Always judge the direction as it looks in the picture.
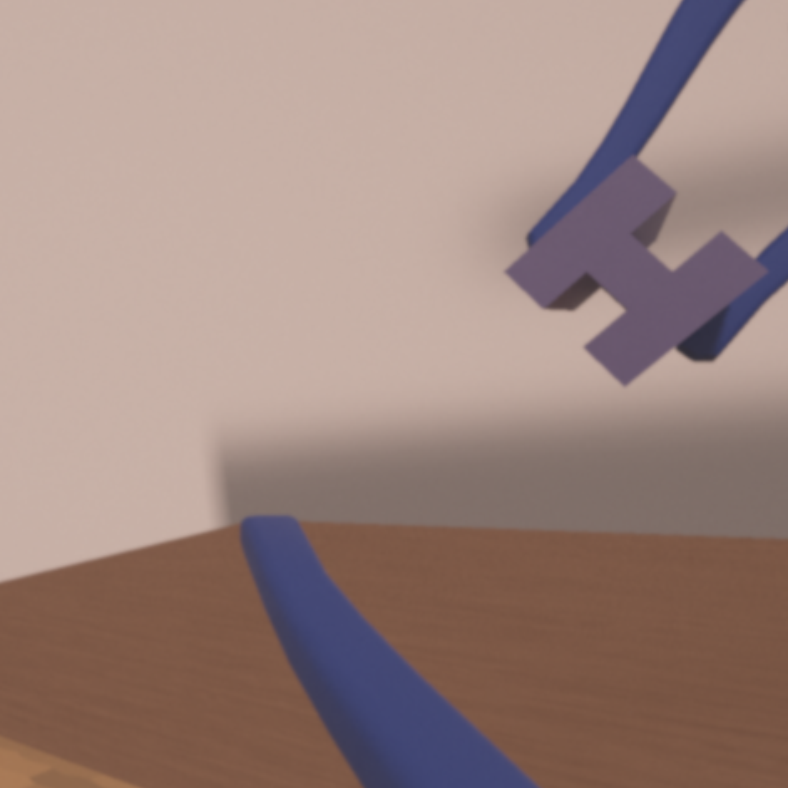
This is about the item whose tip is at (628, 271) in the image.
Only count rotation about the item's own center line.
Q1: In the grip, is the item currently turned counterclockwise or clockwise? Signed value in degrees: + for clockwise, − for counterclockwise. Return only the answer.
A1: 9

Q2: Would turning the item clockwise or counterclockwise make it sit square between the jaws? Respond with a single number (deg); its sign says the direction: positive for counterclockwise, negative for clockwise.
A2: 9
